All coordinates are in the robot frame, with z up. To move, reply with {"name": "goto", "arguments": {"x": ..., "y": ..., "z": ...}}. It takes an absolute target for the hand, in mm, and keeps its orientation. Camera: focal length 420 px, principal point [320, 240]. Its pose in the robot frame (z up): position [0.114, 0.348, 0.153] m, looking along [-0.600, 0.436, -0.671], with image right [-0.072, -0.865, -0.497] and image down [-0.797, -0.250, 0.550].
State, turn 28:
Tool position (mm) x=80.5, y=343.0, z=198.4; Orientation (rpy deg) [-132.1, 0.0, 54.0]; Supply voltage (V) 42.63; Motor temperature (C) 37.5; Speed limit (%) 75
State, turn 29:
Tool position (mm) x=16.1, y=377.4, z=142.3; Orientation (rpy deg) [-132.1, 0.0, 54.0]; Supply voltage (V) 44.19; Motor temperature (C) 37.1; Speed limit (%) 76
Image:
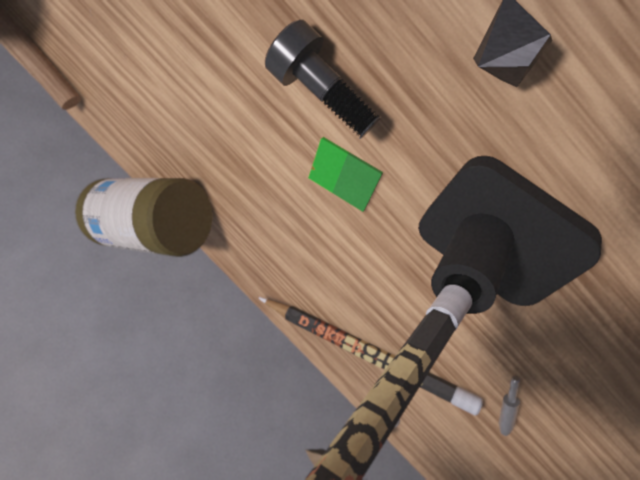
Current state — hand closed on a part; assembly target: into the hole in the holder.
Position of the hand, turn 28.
x=80.5, y=343.0, z=198.4
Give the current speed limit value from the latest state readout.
76%
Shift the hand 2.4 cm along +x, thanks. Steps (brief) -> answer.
Now at x=16.1, y=377.4, z=142.3
Move by x=24.0, y=0.0, z=0.0
x: 16.1 + 24.0 = 40.1
y: 377.4 + 0.0 = 377.4
z: 142.3 + 0.0 = 142.3
=> {"name": "goto", "arguments": {"x": 40.1, "y": 377.4, "z": 142.3}}
